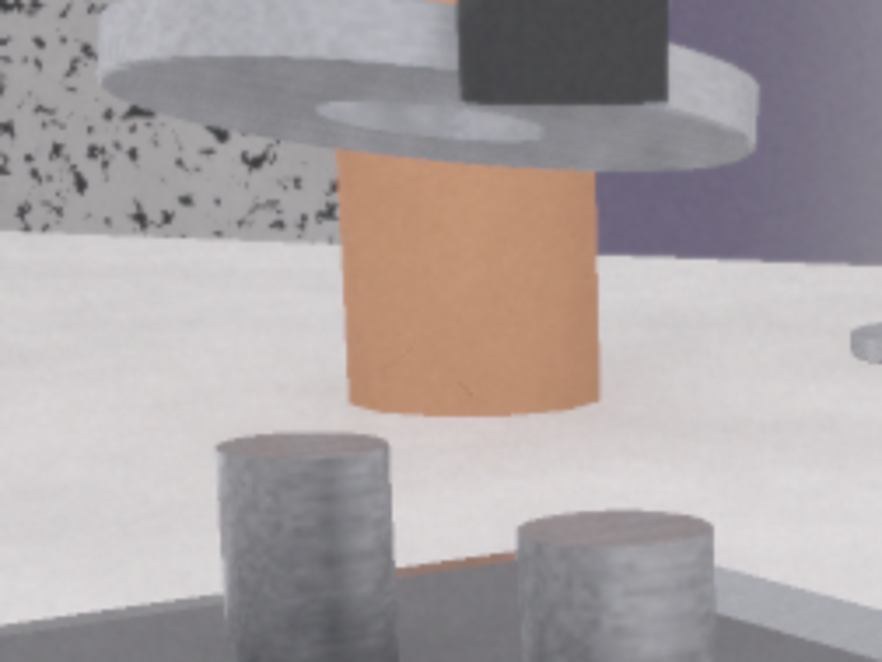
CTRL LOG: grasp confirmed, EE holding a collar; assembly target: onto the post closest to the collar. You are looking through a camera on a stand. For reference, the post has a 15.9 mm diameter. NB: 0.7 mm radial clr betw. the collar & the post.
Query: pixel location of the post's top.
(615, 528)
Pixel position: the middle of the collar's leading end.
(434, 121)
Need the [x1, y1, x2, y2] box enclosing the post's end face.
[516, 510, 713, 547]
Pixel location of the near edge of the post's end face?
(619, 547)
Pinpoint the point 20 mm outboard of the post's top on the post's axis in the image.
(609, 282)
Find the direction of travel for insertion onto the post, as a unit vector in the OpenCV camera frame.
[-0.02, 0.97, 0.24]
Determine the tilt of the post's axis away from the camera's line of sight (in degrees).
79.0°
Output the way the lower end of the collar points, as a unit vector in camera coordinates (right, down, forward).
[-0.07, 1.00, 0.04]
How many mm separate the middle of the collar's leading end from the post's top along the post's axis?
33.1 mm
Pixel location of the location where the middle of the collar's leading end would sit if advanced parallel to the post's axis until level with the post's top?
(451, 558)
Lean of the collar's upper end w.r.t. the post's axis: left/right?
right
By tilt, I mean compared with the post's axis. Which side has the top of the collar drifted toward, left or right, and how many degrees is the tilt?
Right, 5.4°
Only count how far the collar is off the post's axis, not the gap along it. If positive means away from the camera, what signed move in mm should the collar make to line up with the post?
+10.6 mm
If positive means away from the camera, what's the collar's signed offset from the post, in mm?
-10.6 mm
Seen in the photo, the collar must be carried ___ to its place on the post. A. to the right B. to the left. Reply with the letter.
A
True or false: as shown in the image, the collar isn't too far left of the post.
False
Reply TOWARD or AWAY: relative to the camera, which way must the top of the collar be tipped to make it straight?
TOWARD
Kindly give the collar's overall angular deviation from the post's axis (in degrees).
12.2°
